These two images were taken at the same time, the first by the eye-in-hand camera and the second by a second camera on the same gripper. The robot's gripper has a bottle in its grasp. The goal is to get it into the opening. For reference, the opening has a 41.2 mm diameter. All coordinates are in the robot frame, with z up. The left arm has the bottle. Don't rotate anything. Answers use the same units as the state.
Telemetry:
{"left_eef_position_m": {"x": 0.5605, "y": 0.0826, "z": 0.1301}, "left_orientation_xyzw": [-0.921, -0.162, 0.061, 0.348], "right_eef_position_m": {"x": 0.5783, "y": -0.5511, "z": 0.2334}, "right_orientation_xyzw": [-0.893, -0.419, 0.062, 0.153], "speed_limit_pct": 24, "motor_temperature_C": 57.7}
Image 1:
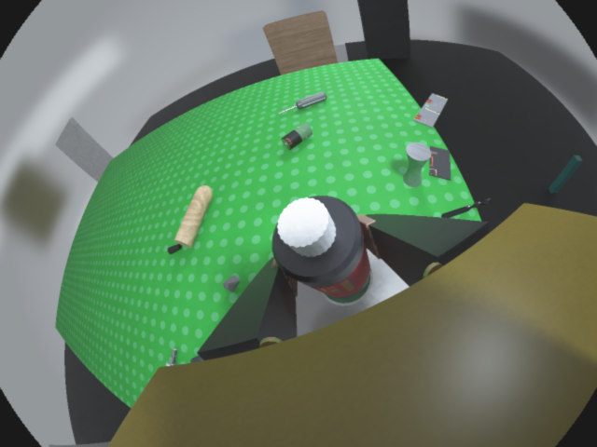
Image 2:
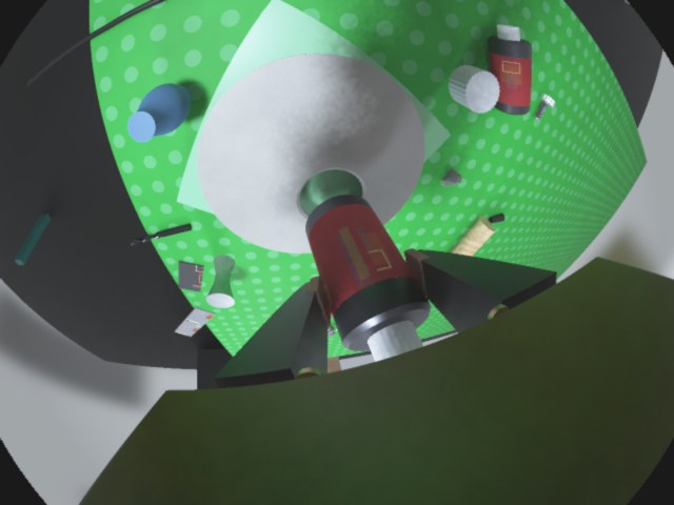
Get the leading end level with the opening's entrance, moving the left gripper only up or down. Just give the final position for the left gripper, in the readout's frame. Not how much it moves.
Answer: {"x": 0.5605, "y": 0.0826, "z": 0.1088}
